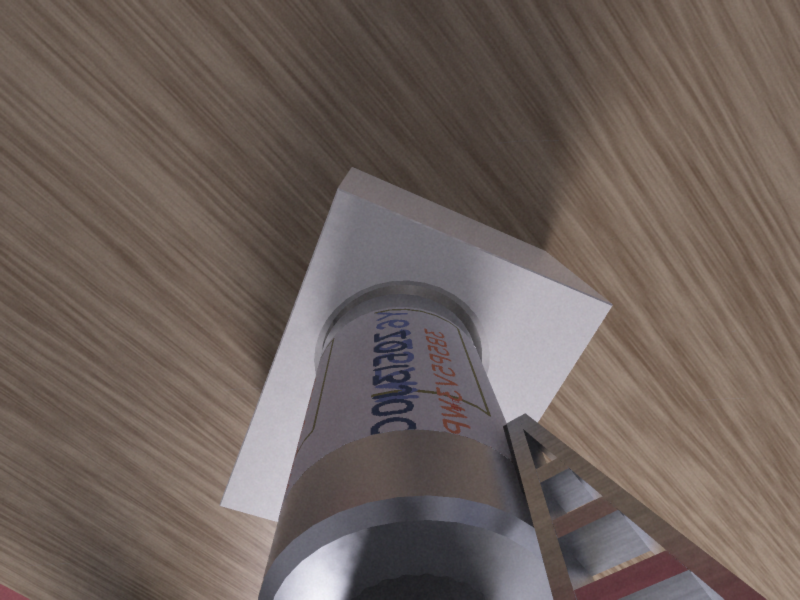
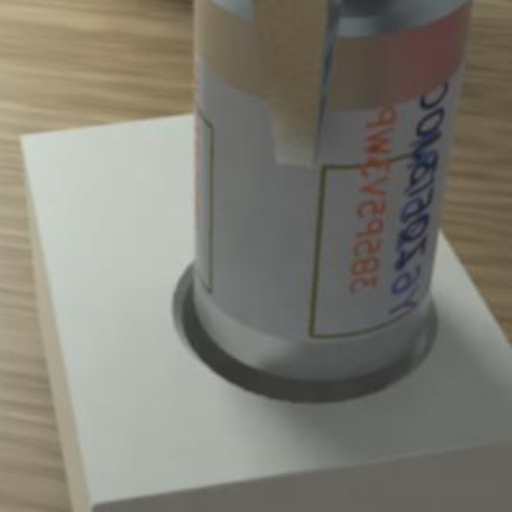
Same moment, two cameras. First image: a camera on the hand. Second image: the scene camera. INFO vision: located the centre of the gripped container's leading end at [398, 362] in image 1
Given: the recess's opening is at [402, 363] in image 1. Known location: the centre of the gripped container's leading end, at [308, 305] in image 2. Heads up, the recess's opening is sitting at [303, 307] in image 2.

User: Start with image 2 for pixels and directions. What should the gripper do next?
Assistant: It's lined up and straight, so slide it straight in.
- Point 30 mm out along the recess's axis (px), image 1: [407, 425]
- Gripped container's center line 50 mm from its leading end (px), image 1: [407, 487]
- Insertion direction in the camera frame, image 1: [-0.04, -0.37, 0.93]
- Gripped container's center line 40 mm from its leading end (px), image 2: [320, 142]
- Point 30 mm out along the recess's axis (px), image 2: [311, 188]
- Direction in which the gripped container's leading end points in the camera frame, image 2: [0.04, 0.80, 0.60]
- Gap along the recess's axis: 0.02 cm
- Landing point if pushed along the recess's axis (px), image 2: [308, 306]
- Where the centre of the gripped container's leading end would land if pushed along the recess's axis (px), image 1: [398, 362]
